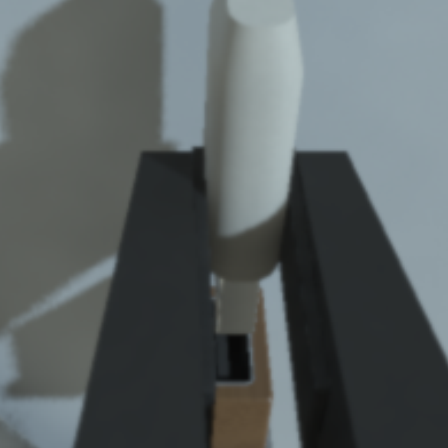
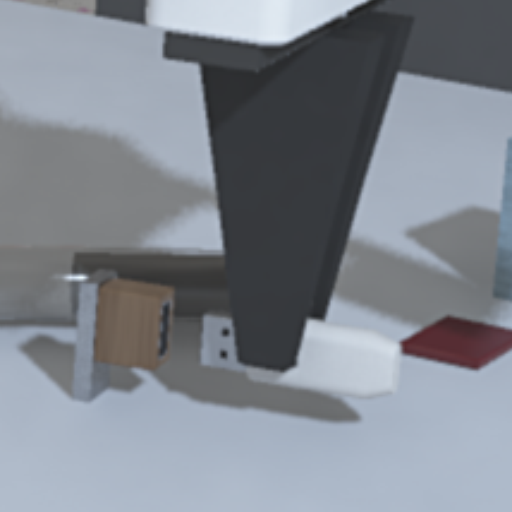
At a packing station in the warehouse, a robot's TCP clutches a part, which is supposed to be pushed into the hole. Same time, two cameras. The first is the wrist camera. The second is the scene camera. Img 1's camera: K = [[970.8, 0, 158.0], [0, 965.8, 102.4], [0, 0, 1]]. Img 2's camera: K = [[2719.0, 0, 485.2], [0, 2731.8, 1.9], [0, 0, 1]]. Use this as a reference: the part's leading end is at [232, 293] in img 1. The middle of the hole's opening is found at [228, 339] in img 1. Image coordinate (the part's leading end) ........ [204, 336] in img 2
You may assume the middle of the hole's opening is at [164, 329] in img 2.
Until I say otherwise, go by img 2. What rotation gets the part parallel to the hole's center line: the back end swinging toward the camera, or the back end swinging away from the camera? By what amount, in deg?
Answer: toward, 0.1 deg

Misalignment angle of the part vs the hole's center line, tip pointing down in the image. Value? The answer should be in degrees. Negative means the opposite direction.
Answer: -0.1

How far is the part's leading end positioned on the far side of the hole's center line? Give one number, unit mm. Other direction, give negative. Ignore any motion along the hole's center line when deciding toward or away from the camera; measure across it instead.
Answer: 0.0

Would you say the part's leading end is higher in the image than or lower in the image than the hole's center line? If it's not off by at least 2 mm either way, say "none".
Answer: none

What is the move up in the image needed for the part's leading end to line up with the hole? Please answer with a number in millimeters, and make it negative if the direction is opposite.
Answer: 0.1
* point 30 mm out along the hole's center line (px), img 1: [242, 183]
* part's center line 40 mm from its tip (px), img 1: [254, 40]
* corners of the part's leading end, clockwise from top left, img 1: [212, 255], [247, 255], [254, 334], [216, 334]
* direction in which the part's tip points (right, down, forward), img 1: [0.00, 0.74, 0.67]
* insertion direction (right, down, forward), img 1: [0.00, 0.74, 0.68]
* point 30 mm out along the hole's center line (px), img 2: [287, 350]
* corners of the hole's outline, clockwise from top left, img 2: [162, 305], [170, 300], [166, 352], [158, 359]
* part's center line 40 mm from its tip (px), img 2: [370, 364]
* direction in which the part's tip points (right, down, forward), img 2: [-0.97, -0.13, 0.22]
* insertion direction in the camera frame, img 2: [-0.97, -0.13, 0.22]
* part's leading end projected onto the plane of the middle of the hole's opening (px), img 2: [164, 330]
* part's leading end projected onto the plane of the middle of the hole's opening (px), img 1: [228, 338]
